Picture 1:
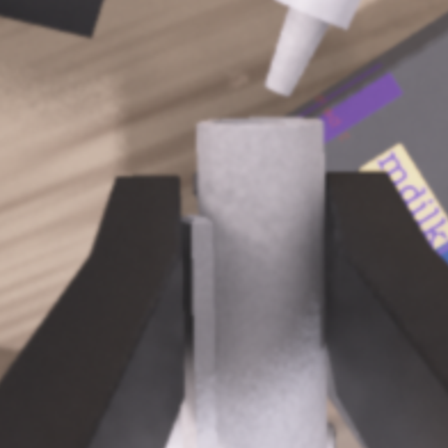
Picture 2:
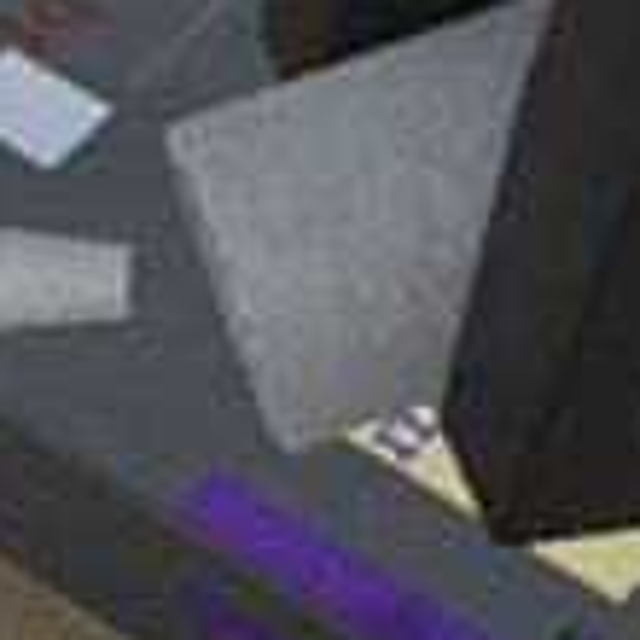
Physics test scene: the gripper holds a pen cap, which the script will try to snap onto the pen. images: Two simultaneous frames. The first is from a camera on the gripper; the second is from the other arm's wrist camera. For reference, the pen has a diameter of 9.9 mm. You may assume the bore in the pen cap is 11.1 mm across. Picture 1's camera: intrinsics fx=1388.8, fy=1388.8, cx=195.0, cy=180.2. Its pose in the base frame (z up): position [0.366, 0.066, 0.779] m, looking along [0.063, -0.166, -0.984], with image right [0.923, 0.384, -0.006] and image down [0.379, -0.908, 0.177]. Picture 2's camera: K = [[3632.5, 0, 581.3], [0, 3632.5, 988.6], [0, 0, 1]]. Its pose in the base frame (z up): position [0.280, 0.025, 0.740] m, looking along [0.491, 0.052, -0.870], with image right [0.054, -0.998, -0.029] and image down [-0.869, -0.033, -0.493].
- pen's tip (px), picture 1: (277, 91)
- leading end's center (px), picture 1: (260, 121)
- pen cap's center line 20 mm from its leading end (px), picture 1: (262, 294)
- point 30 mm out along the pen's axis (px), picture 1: (176, 326)
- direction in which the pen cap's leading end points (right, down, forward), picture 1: [-0.02, -1.00, -0.10]
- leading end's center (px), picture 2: (225, 293)
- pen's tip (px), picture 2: (133, 281)
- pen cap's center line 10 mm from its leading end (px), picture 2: (446, 212)
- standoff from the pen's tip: 4 mm
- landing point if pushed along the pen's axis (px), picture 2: (132, 291)
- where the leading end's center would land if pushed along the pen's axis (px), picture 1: (273, 89)
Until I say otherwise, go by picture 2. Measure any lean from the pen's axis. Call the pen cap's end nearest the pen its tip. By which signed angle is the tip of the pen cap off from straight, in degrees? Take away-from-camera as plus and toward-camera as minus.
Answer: -12°
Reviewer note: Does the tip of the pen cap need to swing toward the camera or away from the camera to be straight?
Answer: The tip needs to swing 12° away from the camera.
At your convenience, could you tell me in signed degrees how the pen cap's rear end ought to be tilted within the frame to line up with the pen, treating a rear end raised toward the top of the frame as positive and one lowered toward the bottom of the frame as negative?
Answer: -21°
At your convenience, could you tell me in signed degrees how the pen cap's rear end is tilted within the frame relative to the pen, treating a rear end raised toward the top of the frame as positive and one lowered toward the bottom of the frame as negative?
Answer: +21°
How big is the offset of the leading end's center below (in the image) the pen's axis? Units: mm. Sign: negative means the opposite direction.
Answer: 0
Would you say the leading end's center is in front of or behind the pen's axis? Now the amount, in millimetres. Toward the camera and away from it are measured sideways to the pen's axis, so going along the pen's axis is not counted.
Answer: 0 mm
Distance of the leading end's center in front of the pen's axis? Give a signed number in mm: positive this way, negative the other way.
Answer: 0
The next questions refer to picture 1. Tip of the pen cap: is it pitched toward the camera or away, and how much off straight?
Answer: Away, 3°
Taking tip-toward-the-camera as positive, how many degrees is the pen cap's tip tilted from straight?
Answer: -3 degrees
